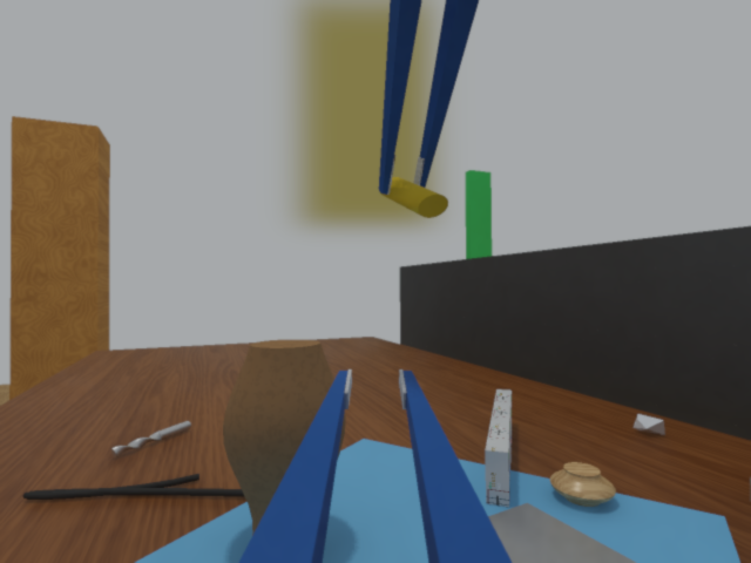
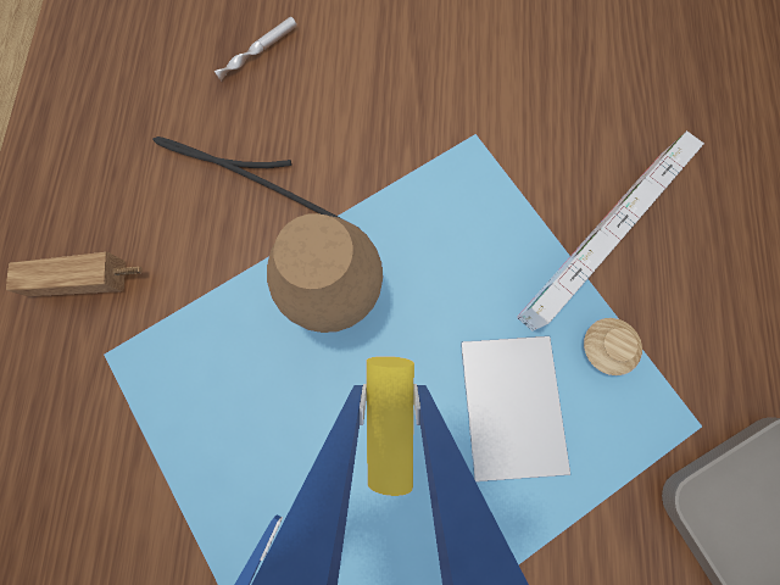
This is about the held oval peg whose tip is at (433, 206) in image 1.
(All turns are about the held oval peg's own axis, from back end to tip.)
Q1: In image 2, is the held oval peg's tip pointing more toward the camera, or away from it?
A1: Away
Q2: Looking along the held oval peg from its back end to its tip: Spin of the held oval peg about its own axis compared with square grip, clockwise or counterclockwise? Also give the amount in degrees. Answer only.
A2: Clockwise, 16°
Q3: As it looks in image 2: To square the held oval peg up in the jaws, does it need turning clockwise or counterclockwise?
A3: Counterclockwise
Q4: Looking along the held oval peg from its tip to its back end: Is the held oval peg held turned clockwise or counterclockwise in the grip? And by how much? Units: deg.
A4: Counterclockwise, 16°
